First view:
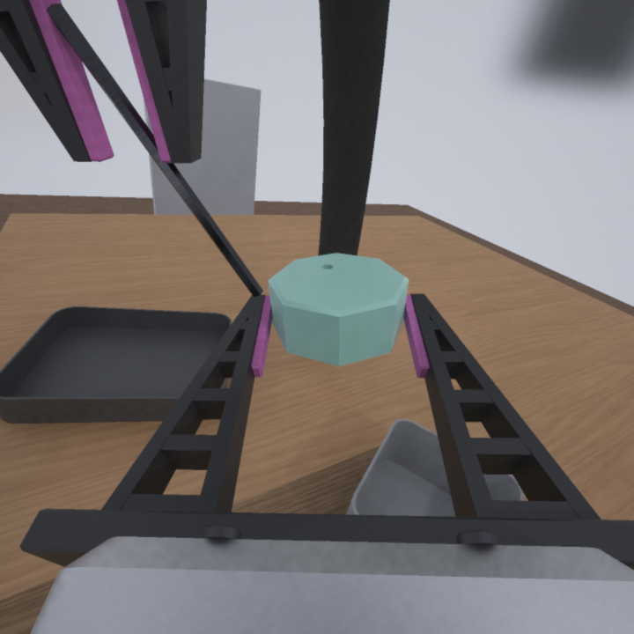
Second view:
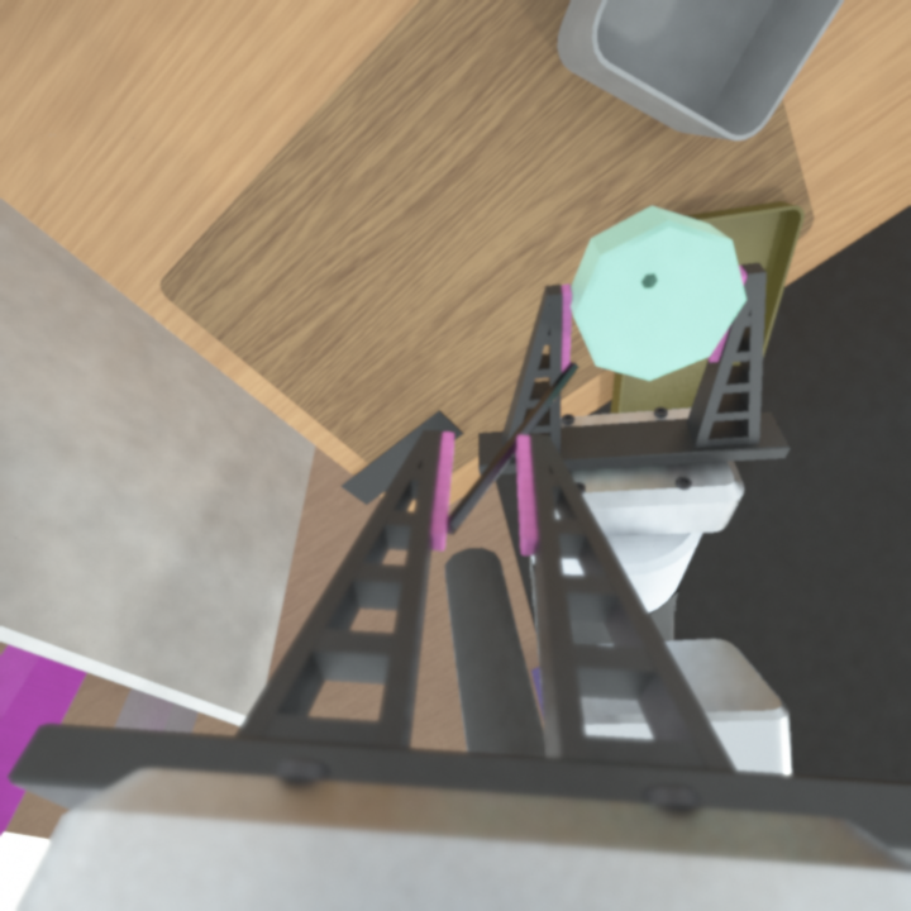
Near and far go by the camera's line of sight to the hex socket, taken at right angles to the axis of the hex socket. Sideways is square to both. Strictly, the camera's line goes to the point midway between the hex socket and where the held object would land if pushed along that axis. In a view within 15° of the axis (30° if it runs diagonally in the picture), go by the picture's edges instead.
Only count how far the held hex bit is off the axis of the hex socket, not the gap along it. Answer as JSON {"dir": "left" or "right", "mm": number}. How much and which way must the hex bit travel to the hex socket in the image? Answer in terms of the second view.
{"dir": "right", "mm": 24}
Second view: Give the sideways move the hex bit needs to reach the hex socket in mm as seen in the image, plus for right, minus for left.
+24 mm
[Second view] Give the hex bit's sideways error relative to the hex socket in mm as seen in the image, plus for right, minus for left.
-24 mm
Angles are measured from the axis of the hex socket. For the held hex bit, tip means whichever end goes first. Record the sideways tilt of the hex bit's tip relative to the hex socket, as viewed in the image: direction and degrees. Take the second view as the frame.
Right, 25°
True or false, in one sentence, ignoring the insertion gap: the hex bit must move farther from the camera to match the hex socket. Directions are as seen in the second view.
False, it must not move farther from the camera.
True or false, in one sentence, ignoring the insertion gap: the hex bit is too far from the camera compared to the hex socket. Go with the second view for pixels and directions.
True, it is too far from the camera.
